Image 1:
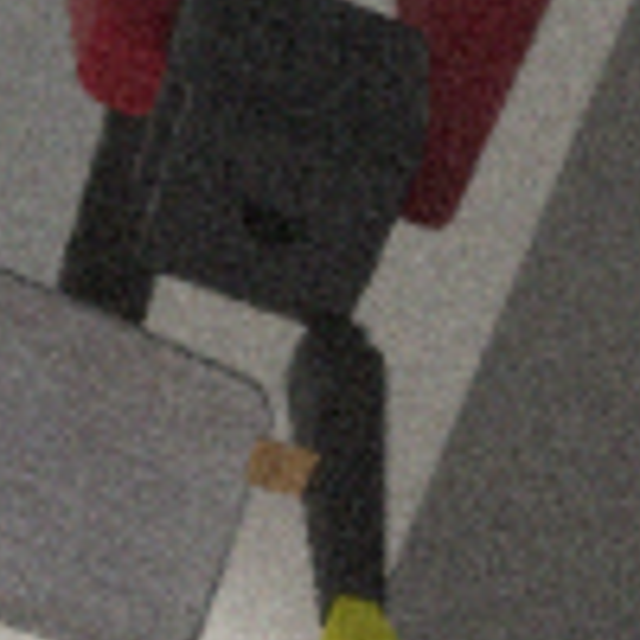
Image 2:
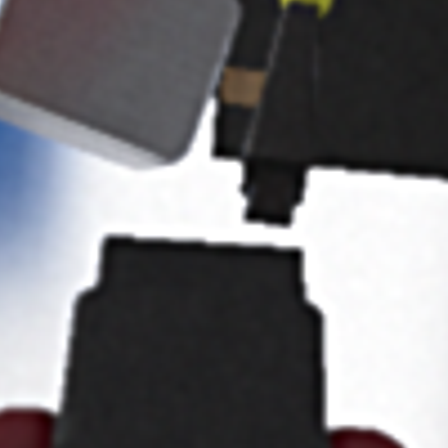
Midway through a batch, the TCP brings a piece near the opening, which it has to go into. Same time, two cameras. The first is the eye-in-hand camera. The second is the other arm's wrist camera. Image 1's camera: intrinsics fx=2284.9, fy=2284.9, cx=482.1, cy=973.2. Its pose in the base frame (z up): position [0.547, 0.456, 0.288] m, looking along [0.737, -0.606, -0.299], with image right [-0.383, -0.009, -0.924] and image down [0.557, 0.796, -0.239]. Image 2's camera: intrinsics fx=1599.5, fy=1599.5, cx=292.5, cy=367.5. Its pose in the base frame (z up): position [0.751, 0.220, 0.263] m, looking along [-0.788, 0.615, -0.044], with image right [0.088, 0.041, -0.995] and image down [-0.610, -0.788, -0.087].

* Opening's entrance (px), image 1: [269, 226]
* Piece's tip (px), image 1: [331, 327]
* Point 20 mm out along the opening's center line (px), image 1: [250, 375]
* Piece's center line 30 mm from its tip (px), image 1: [352, 596]
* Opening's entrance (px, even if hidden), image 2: [201, 299]
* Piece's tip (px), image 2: [267, 219]
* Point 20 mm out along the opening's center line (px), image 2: [210, 147]
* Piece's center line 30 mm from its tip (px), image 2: [300, 24]
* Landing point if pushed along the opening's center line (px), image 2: [265, 304]
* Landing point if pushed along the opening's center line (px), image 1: [338, 250]
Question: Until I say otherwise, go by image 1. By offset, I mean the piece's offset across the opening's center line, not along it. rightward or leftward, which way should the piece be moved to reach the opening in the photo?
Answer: leftward
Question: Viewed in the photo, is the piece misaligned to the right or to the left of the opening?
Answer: Right
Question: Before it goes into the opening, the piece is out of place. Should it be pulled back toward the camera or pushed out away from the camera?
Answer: Pulled back
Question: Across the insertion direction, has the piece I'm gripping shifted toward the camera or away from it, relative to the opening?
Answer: It has shifted away from the camera.
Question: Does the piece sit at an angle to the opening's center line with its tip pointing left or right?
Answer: Left
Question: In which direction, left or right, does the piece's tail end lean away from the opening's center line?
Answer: Right
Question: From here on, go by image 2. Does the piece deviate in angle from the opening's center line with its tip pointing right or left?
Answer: Left
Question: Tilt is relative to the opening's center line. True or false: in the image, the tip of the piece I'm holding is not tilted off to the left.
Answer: False
